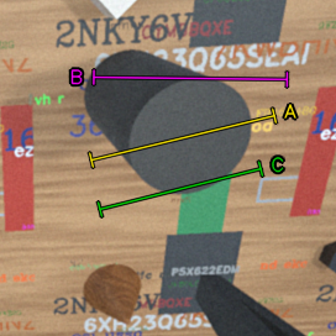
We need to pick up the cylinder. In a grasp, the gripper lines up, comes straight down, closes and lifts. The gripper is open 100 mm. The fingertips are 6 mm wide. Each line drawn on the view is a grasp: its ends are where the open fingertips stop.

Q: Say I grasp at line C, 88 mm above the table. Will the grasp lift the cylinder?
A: No
